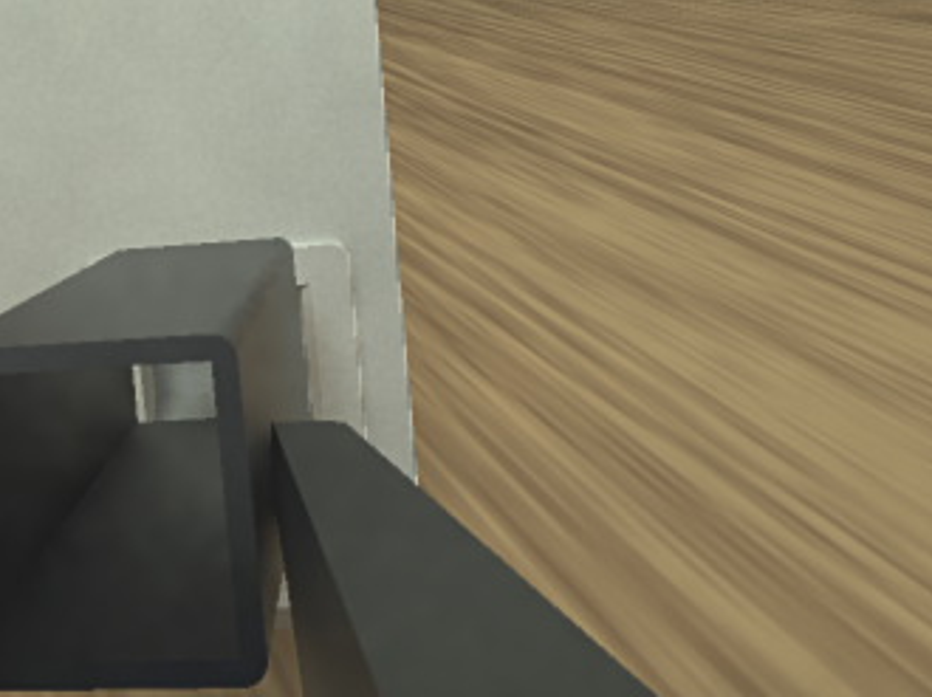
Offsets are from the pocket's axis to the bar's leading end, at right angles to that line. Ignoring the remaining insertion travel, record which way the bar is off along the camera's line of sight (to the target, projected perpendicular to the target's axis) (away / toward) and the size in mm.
Toward, 15.2 mm
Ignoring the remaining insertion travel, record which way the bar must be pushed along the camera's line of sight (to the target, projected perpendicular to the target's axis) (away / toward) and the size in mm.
Away, 15.2 mm
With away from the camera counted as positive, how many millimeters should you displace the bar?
15.2 mm
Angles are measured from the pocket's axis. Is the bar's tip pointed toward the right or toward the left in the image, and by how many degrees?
Toward the right, 7°
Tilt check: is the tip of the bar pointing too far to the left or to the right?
right
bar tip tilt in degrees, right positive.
7
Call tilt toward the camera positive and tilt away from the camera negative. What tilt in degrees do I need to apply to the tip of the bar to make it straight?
+13°
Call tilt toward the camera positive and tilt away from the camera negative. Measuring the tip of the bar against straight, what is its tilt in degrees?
-13°
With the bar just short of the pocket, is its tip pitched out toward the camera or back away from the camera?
Back away from the camera
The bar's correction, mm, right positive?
1.8 mm
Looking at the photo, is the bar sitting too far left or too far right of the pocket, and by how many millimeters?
Too far left, 1.8 mm
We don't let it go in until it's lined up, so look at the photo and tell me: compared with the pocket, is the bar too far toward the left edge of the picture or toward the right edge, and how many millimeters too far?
Toward the left edge, 1.8 mm
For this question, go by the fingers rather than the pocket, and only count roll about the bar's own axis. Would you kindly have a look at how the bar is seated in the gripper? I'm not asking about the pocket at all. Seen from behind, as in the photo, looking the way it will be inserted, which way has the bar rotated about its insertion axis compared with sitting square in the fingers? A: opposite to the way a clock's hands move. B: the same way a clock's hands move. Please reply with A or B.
A
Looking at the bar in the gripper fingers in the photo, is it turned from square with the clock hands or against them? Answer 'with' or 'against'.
against
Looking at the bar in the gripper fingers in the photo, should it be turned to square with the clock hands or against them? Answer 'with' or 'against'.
with
